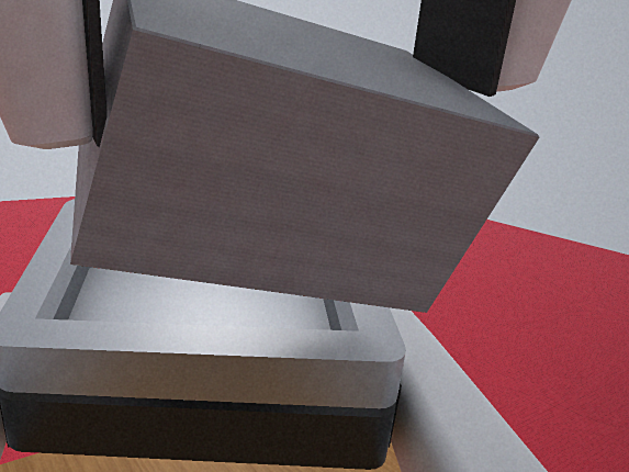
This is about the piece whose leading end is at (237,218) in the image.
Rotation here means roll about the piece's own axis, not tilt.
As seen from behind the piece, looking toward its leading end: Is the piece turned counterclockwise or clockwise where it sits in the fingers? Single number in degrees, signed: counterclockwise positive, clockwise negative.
-11.2

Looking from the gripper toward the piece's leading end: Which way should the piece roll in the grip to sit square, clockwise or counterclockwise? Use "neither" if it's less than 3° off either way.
counterclockwise

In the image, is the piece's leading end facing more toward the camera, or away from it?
away

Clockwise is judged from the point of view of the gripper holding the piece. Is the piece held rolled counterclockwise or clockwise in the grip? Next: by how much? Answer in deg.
clockwise, 11.2°
